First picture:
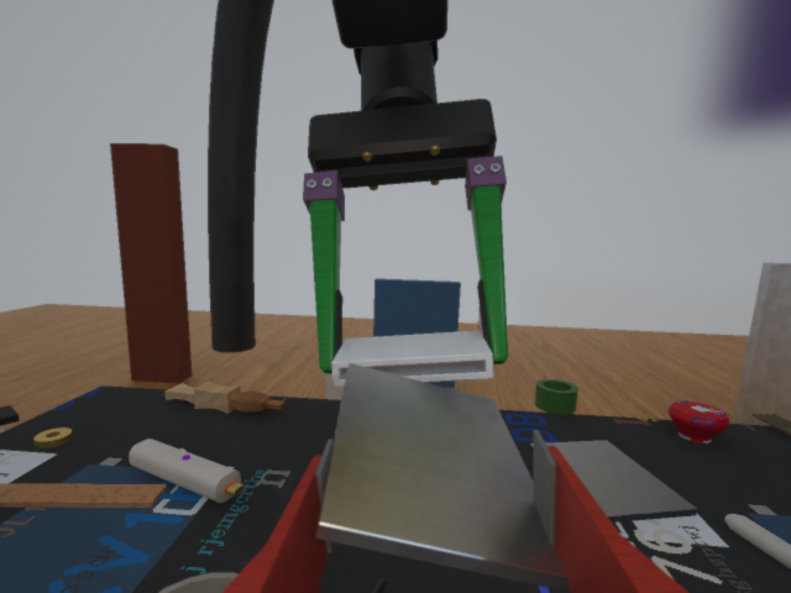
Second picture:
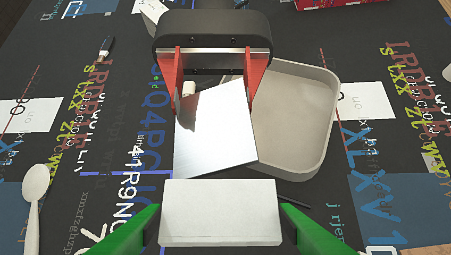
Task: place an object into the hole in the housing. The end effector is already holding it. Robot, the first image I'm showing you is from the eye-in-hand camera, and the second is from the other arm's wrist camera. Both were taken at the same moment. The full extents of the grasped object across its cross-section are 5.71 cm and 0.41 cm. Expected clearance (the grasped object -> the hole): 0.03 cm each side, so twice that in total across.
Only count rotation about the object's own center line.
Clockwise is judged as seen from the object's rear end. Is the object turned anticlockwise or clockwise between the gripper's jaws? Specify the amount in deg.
21 deg clockwise
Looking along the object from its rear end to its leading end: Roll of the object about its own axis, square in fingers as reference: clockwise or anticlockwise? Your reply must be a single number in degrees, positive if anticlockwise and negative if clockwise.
-21
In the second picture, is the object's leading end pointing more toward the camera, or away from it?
Toward
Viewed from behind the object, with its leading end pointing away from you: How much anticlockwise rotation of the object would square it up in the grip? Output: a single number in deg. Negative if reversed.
21
